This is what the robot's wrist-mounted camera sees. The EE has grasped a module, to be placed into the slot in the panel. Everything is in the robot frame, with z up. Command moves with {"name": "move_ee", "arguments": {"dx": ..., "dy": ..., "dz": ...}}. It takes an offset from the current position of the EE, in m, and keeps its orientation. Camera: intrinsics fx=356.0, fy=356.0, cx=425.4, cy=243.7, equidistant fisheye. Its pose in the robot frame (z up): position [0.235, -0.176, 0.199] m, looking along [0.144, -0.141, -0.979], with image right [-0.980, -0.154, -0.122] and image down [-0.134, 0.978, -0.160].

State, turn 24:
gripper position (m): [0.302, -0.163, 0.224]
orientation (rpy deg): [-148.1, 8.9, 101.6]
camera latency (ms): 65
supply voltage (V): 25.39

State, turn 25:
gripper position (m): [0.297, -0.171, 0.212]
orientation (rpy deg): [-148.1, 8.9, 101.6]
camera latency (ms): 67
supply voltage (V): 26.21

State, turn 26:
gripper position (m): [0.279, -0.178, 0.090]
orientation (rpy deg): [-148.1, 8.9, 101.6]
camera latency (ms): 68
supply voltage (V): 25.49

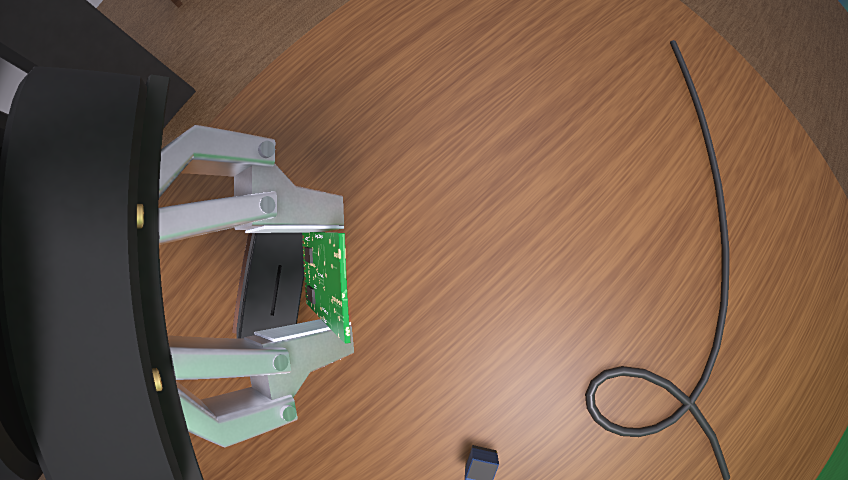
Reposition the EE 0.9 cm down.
{"name": "move_ee", "arguments": {"dx": 0.000, "dy": 0.000, "dz": -0.009}}
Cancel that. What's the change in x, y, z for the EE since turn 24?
[-0.023, -0.015, -0.134]
